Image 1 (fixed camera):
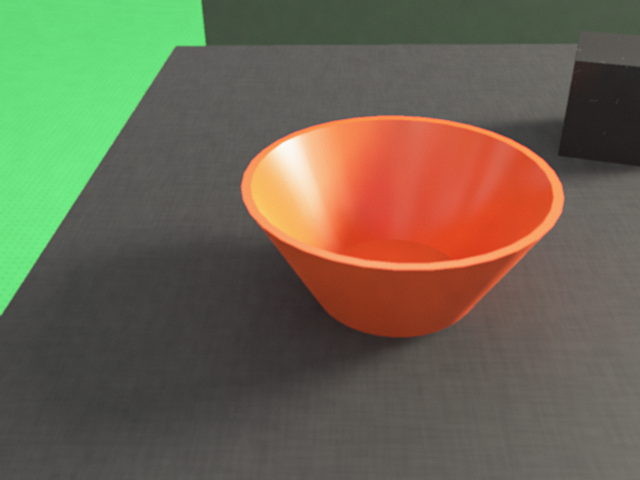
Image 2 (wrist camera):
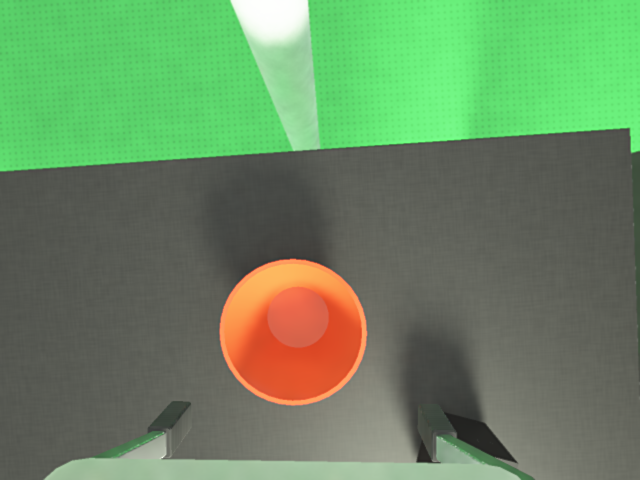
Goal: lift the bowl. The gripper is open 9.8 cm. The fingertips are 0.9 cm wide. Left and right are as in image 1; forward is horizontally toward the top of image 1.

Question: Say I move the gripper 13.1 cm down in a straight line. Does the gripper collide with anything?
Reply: No.
